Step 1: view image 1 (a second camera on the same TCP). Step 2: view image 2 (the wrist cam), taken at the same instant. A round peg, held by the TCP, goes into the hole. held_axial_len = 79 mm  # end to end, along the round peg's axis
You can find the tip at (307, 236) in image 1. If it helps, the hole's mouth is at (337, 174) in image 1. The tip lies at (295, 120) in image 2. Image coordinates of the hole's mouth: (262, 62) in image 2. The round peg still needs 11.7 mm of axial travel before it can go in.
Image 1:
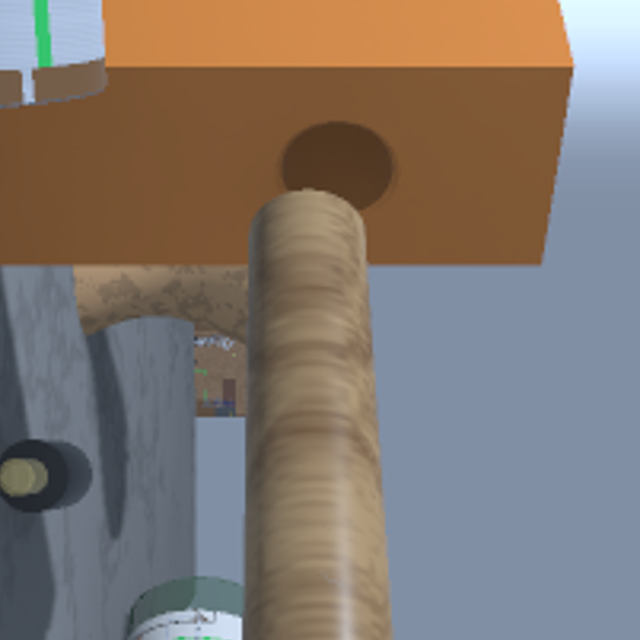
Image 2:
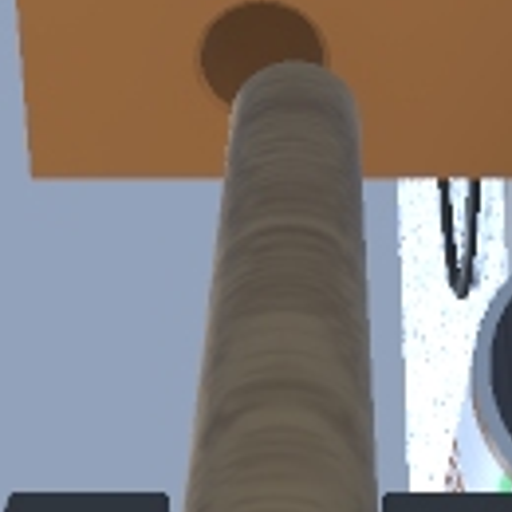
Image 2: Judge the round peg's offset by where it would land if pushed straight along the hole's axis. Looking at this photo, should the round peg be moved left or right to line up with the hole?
It should be moved left.

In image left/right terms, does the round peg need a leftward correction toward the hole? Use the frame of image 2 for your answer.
Yes

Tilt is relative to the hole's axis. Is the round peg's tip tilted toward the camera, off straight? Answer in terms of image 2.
No.

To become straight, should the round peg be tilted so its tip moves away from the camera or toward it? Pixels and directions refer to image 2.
It should be tilted so its tip moves toward the camera.
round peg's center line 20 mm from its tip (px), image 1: (310, 374)
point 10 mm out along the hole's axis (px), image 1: (337, 231)
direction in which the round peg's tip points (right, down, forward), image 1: [-0.03, -0.78, 0.63]
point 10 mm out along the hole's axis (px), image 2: (261, 105)
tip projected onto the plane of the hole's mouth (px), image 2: (293, 68)
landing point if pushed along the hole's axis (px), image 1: (308, 169)

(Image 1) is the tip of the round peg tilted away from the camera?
no
